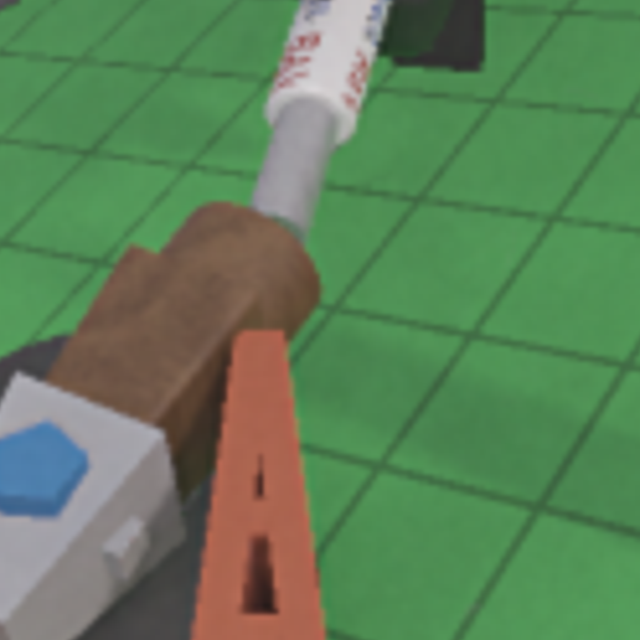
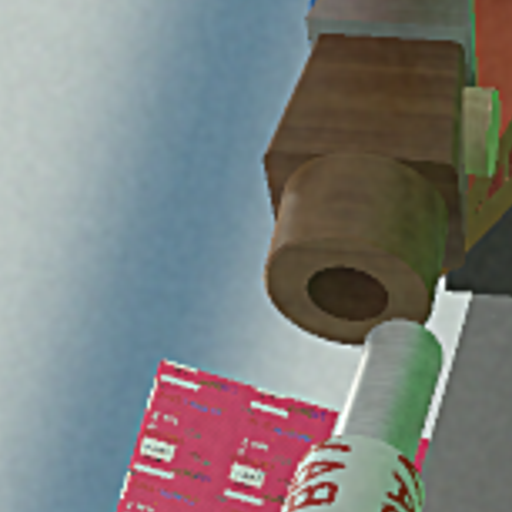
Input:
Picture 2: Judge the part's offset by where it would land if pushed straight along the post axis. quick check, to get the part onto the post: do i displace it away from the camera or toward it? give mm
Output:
toward the camera, 2.8 mm

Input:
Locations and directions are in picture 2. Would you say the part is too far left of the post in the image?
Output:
Yes

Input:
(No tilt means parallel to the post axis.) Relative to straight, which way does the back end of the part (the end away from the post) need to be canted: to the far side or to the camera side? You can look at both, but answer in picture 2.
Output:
Far side

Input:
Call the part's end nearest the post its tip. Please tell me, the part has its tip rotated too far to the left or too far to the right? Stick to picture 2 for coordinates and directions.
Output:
Too far to the right.

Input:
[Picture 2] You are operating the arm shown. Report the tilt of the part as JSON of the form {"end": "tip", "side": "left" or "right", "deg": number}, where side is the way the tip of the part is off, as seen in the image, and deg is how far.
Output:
{"end": "tip", "side": "right", "deg": 6}

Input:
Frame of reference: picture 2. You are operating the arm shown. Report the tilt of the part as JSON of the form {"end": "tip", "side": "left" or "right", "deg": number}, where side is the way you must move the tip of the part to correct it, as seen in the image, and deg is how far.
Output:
{"end": "tip", "side": "left", "deg": 6}
